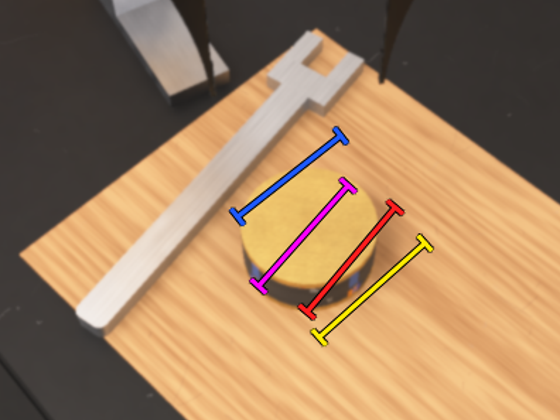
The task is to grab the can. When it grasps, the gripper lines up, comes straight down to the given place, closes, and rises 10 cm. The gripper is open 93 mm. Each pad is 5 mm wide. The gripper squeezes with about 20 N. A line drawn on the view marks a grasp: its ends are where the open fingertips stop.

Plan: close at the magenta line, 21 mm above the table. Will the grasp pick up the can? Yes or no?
Yes
